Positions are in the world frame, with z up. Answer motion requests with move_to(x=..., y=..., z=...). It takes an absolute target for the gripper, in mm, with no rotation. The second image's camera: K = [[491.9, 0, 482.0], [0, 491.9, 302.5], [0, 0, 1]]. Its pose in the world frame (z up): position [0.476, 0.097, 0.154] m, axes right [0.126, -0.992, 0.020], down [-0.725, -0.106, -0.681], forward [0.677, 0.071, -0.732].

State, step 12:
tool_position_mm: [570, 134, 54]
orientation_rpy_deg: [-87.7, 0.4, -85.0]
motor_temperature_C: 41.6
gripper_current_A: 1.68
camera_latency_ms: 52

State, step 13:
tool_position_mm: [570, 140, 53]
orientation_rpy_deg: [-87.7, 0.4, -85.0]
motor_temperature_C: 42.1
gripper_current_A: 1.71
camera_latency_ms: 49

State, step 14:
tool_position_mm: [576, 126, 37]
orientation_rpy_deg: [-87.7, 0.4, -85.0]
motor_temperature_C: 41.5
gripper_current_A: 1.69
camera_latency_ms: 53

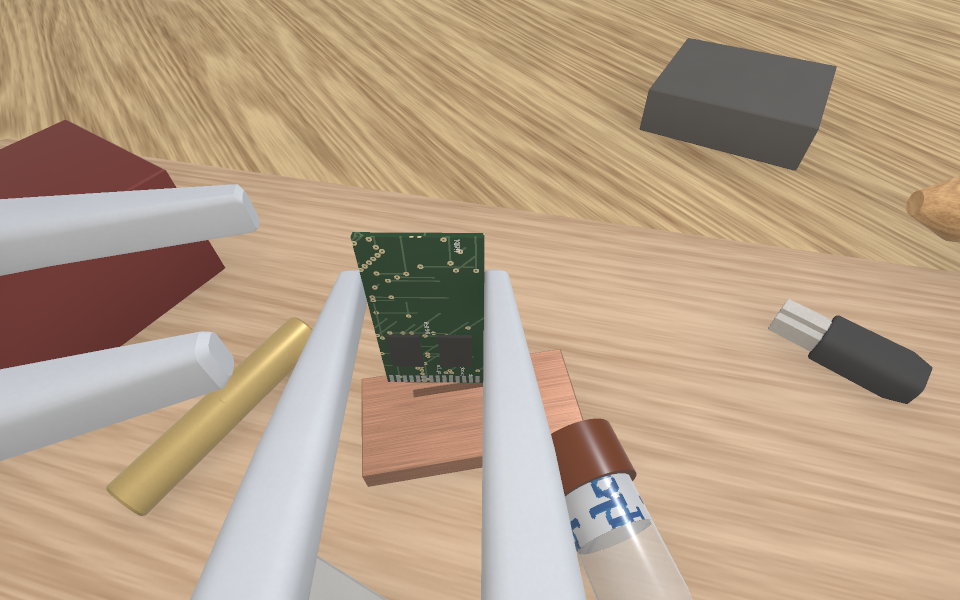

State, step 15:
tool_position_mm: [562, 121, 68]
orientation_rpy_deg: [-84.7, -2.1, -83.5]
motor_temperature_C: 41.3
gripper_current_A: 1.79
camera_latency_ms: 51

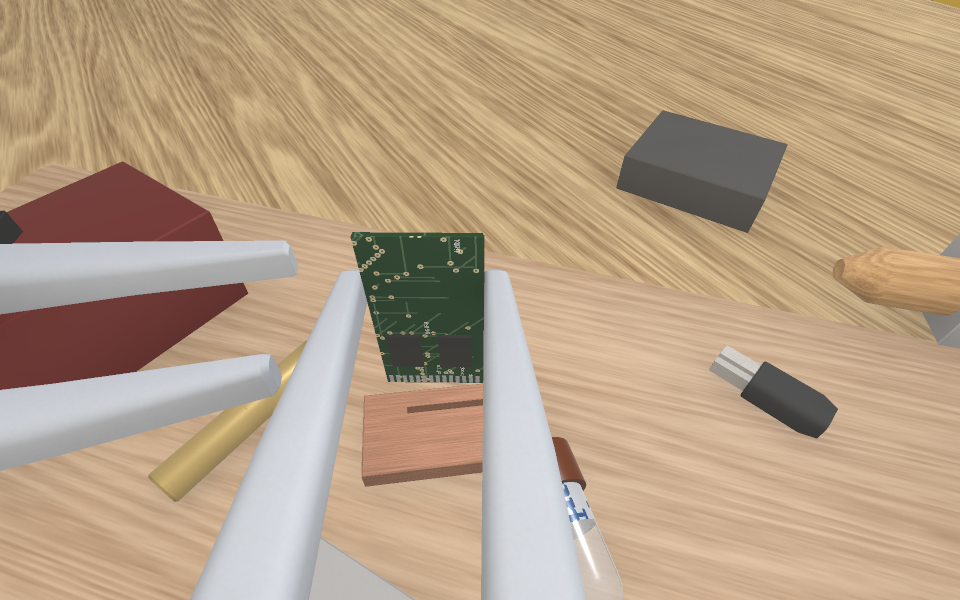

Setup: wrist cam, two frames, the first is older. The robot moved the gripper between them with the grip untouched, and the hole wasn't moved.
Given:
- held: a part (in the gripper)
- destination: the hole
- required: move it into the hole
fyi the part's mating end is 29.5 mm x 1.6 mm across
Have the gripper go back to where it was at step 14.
move_to(x=576, y=126, z=37)
